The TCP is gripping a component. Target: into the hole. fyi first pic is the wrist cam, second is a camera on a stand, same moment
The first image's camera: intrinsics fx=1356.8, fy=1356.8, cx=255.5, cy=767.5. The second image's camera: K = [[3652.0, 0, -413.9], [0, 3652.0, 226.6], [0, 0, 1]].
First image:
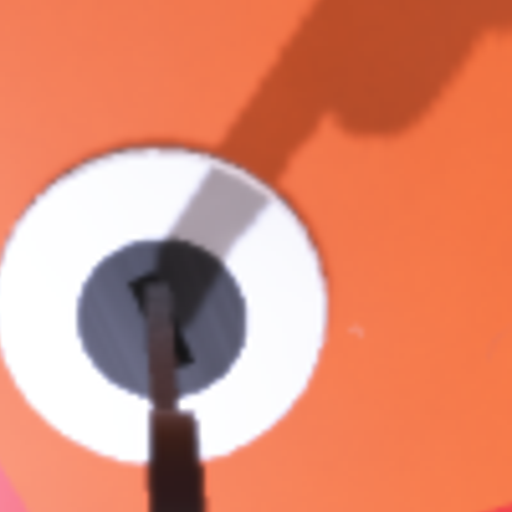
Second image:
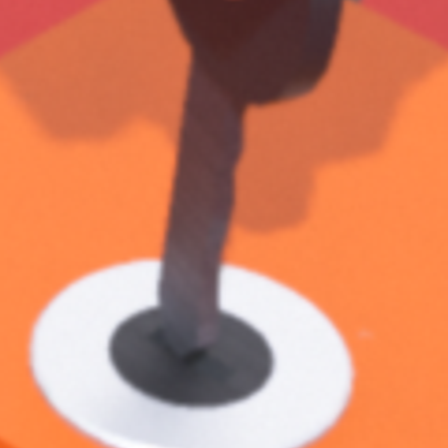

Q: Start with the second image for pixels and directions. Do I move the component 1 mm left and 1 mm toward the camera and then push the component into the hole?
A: Not yet. That move goes the wrong way. Roll the component 23° counterclockwise, as seen from its tail end. Move the component 1 mm right and 1 mm toward the camera. Then push it straight in.
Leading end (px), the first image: (157, 313)
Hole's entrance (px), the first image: (162, 322)
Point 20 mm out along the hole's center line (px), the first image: (164, 459)
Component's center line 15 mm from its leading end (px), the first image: (163, 412)
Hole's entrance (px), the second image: (191, 355)
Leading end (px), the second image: (182, 347)
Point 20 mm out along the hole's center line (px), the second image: (215, 159)
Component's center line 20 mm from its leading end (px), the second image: (212, 151)
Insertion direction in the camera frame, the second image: [0.00, 0.80, 0.61]
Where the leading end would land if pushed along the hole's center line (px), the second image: (182, 349)
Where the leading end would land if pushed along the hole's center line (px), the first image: (157, 312)
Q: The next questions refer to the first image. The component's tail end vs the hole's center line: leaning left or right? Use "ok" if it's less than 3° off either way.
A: ok
